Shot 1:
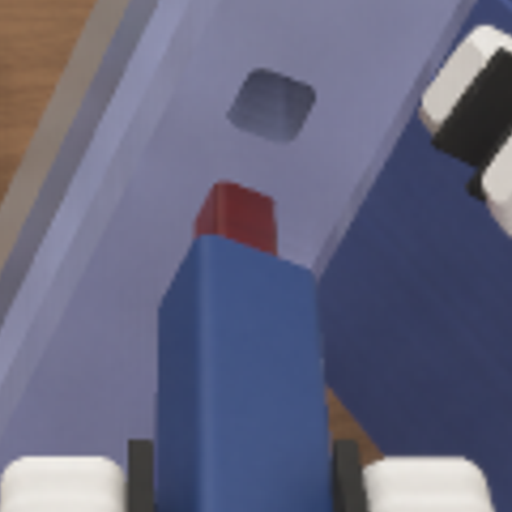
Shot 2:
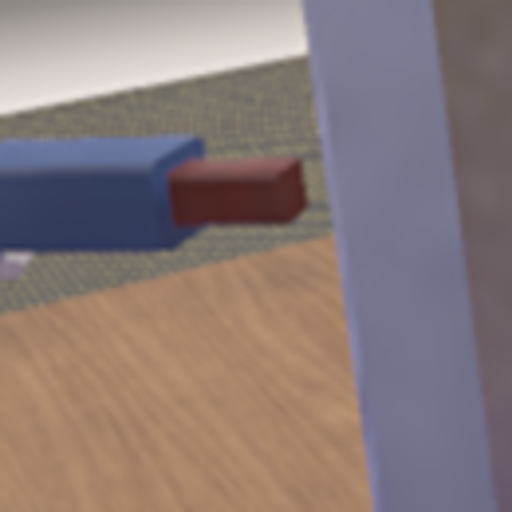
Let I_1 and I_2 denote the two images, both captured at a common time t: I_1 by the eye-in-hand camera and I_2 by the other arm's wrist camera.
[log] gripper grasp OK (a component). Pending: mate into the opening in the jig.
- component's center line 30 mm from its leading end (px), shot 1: (243, 492)
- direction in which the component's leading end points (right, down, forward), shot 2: [0.96, -0.04, -0.27]
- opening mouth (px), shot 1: (272, 106)
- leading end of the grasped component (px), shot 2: (293, 191)
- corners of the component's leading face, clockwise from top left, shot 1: (217, 175), (279, 198), (251, 249), (190, 226)
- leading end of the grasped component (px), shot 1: (234, 212)
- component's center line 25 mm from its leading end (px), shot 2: (29, 196)
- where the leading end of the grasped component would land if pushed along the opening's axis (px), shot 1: (232, 152)
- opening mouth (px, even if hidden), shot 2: (371, 136)
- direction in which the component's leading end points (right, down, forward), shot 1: [0.03, -0.47, 0.88]

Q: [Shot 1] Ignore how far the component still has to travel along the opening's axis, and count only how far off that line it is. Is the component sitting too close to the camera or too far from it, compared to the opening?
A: Too far
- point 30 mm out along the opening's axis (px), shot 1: (288, 354)
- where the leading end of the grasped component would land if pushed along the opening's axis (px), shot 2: (384, 190)
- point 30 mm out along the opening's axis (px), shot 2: (45, 144)

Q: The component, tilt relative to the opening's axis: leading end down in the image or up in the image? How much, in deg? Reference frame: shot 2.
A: 0 deg
